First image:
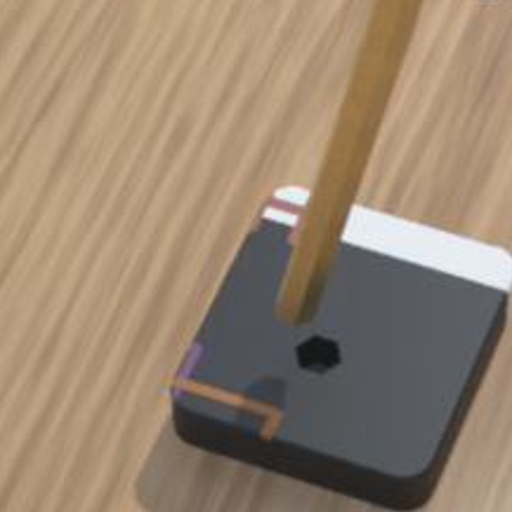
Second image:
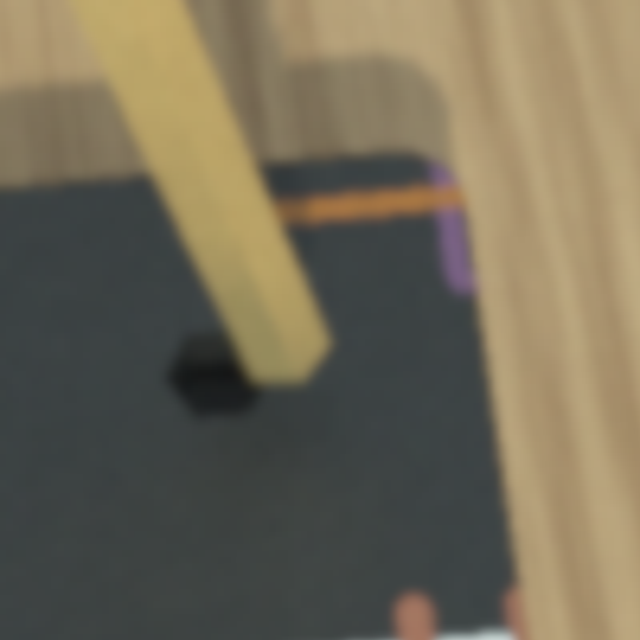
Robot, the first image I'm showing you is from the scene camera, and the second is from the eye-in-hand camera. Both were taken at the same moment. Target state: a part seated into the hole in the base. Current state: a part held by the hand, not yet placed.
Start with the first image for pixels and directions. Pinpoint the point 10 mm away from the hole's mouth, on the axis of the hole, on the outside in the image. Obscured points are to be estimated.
(317, 303)
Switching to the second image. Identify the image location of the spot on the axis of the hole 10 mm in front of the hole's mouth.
(216, 285)
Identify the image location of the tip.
(284, 345)
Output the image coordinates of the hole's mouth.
(218, 373)
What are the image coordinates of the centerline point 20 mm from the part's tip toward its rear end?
(200, 162)
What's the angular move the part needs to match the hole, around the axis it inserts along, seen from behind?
13 degrees counterclockwise
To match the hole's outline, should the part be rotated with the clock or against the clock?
against
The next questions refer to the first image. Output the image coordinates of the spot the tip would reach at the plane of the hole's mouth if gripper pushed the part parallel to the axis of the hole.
(295, 336)
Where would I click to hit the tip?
(295, 309)
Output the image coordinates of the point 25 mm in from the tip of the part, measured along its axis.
(335, 190)
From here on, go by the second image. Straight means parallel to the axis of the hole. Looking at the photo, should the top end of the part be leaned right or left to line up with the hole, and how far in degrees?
Right, 11°
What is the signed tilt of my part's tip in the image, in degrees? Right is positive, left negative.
11°
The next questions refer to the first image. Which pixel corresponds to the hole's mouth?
(318, 354)
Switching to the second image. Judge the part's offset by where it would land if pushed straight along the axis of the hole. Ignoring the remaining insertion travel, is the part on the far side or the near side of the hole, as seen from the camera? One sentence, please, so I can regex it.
It is on the near side.
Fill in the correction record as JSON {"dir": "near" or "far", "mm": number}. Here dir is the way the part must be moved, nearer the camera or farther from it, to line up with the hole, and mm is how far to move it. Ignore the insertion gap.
{"dir": "far", "mm": 1.1}
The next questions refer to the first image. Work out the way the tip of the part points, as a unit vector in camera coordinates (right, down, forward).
[-0.19, 0.54, 0.82]
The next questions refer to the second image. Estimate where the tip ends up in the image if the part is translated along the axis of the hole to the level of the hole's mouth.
(283, 391)
